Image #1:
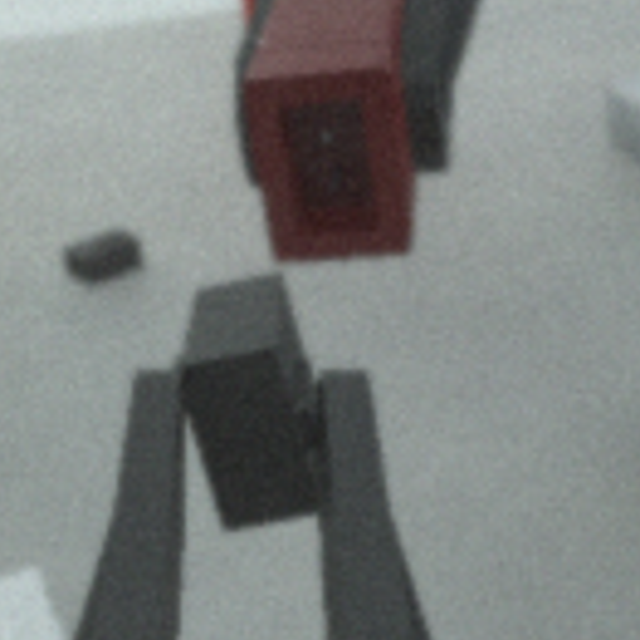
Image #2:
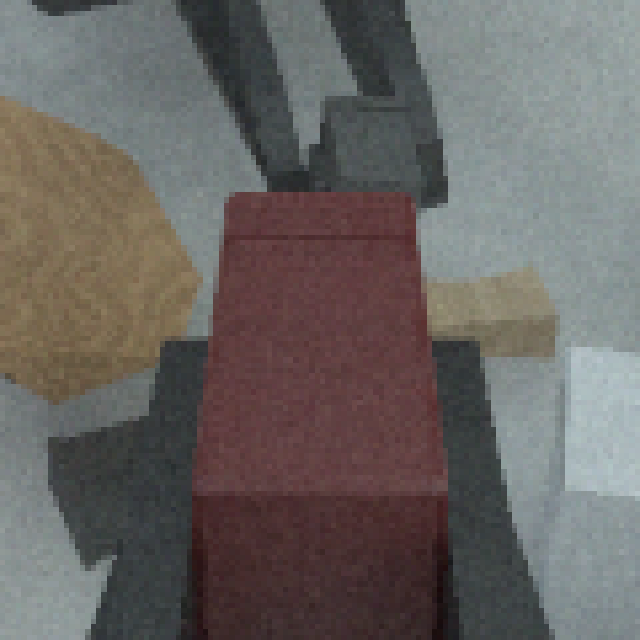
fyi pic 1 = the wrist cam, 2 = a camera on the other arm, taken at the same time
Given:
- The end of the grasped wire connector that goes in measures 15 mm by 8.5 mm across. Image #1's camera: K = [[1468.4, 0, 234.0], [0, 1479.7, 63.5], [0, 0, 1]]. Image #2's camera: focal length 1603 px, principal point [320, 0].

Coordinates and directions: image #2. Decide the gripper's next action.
Swing the grasped wire connector's back end 4.9 degrees to the right and 3.6 degrees away from the viewer, pivoting on its leading end. Twist it 6.1 degrees clockwise, as seen from its back end. Move the grasped wire connector 0.0053 m to the left and 0.0070 m toward the viewer. Then push it straight in.
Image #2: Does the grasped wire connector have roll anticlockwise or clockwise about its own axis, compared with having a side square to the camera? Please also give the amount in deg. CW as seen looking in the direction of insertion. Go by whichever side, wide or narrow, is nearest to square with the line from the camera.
17.7 degrees anticlockwise
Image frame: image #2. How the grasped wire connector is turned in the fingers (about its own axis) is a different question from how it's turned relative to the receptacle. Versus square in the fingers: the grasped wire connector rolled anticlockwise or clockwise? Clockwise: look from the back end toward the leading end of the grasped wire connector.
Anticlockwise
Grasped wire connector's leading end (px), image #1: [259, 348]
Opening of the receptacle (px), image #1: [328, 168]
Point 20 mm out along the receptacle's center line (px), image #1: [310, 258]
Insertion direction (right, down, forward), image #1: [0.15, -0.36, 0.92]
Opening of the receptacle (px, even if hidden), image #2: [319, 309]
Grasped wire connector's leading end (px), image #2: [373, 241]
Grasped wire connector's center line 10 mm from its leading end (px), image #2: [363, 192]
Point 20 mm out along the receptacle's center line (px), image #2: [319, 202]
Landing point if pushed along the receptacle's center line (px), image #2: [382, 376]
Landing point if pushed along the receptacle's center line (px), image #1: [288, 228]
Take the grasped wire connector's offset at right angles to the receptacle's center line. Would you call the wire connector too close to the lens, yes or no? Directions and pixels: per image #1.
No
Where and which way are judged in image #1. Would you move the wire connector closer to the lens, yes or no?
Yes
